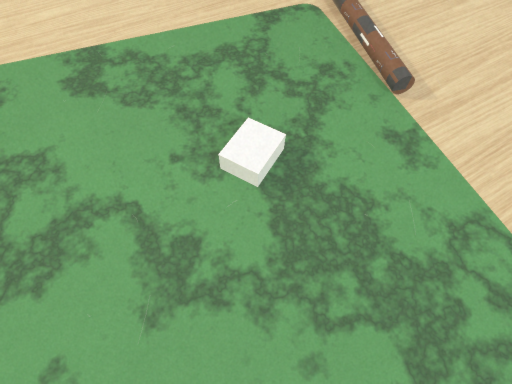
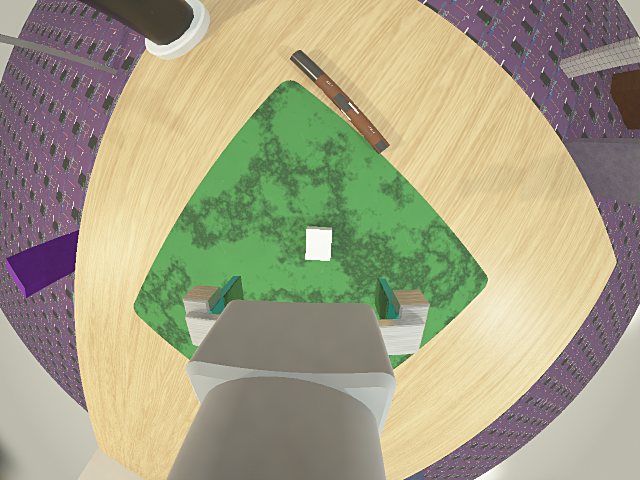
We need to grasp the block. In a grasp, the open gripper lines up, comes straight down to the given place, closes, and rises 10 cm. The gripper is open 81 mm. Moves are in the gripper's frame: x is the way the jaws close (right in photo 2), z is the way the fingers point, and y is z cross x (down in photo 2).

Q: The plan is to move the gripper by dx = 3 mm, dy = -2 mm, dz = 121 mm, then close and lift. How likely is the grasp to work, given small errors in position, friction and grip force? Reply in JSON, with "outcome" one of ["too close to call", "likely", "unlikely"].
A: {"outcome": "too close to call"}

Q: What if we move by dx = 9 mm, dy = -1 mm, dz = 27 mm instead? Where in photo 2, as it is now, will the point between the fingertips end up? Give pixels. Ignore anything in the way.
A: (324, 272)

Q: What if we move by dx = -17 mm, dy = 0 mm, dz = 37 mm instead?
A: (288, 267)

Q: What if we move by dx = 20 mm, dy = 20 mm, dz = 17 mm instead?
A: (339, 306)

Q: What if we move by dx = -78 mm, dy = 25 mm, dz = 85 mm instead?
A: (234, 271)
